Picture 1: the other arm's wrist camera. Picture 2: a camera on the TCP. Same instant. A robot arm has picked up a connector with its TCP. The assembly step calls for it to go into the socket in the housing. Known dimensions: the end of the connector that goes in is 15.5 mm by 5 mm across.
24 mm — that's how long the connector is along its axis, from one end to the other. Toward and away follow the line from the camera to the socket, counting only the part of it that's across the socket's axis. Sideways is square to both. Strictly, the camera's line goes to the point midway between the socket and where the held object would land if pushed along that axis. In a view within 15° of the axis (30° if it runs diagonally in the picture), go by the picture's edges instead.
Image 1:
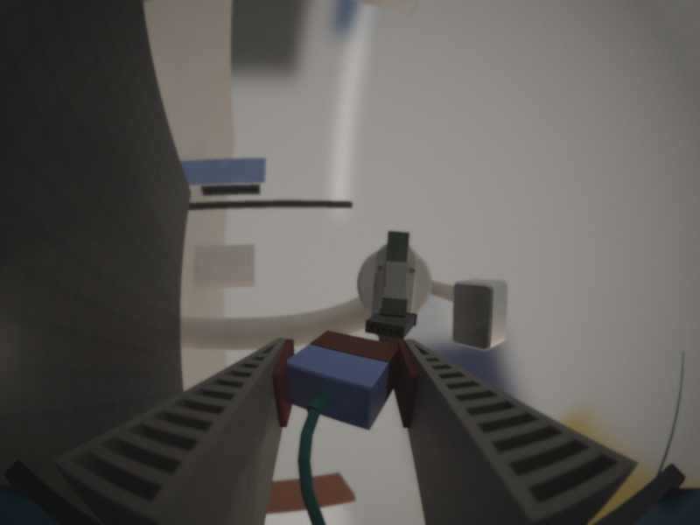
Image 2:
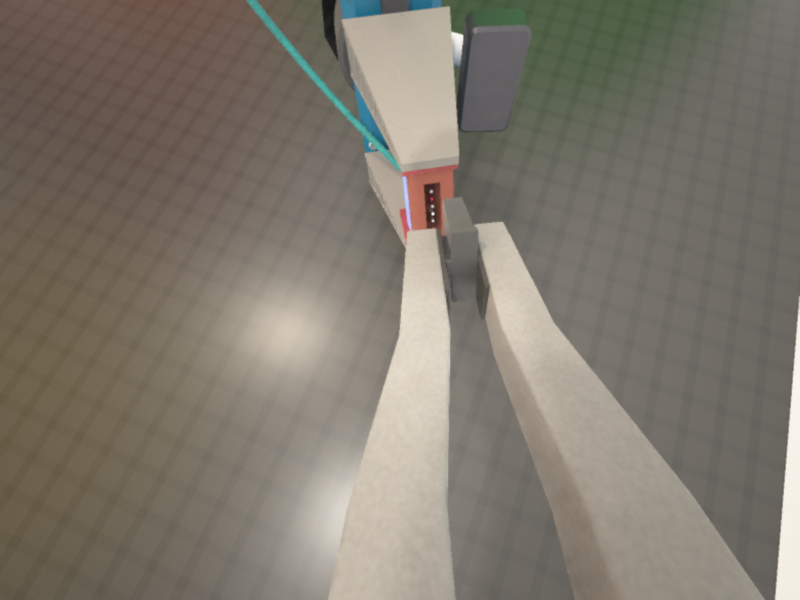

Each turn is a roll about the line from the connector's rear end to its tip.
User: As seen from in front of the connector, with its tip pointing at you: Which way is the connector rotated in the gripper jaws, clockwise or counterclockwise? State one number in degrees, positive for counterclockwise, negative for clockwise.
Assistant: 0
